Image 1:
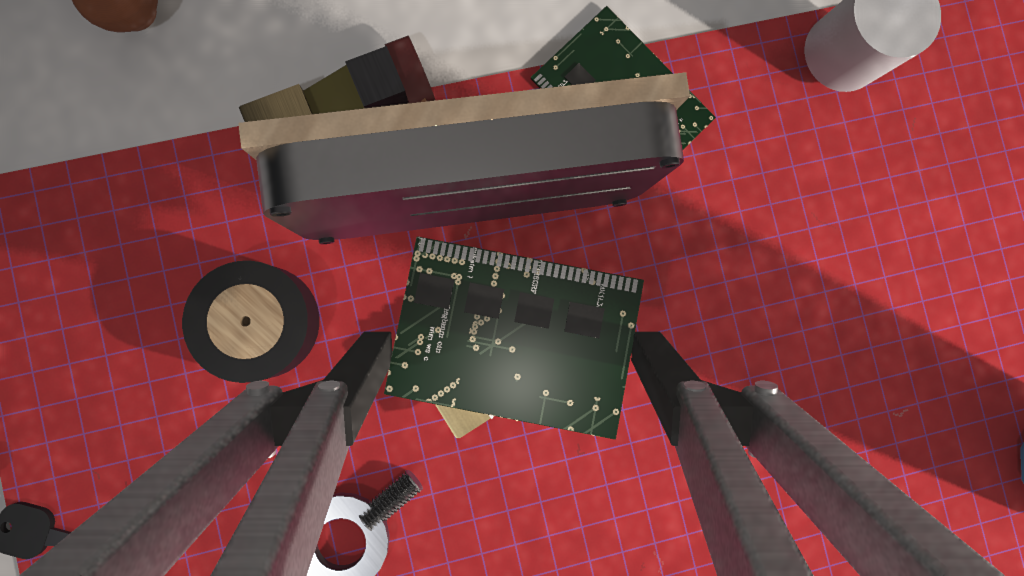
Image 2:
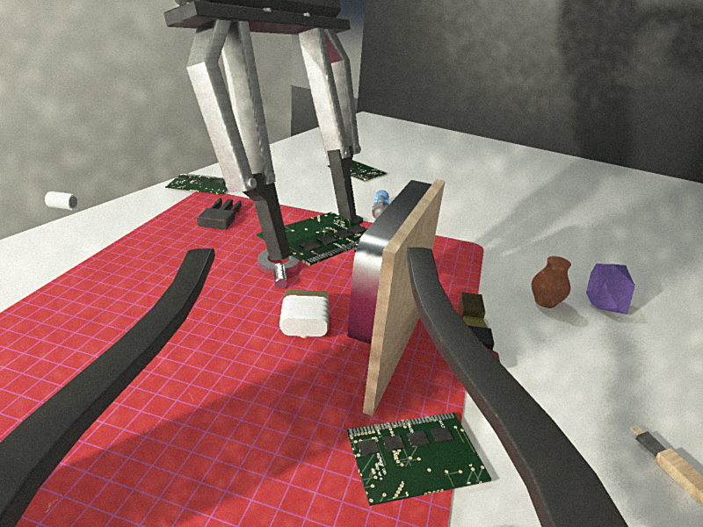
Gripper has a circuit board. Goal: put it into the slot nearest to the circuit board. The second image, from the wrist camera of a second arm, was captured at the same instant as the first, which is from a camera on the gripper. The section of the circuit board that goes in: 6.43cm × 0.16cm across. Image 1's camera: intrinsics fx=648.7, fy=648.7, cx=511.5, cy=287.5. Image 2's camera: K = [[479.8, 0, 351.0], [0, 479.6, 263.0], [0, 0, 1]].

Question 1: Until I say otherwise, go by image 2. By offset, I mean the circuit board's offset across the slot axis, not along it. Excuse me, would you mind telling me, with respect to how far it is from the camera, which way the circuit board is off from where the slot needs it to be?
Too near the camera
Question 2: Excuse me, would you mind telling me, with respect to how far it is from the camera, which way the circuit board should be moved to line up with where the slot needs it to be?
Farther from the camera
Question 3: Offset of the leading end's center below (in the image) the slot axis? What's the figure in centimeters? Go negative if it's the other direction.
-0.69
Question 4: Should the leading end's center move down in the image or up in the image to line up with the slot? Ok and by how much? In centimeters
down, 0.69 cm
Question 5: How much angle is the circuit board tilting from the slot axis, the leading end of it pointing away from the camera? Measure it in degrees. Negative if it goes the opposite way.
-16
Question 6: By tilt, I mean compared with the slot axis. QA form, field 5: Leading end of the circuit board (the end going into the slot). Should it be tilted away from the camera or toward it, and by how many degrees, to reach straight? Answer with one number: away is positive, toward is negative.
16°
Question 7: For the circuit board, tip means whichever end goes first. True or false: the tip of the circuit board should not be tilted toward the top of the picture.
False
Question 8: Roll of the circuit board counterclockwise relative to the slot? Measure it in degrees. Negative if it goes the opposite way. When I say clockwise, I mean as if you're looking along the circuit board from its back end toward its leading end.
5
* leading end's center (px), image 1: (530,258)
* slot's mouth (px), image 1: (522,201)
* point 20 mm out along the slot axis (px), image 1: (532,268)
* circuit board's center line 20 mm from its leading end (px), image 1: (516,328)
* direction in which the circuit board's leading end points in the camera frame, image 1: [0.19, -0.98, 0.08]
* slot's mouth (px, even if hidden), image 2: (375,269)
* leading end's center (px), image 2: (349,249)
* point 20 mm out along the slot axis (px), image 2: (343,260)
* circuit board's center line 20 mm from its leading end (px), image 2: (324,236)
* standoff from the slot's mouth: 1.75 cm
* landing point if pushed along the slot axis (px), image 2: (377,256)
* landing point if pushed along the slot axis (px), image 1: (521,196)
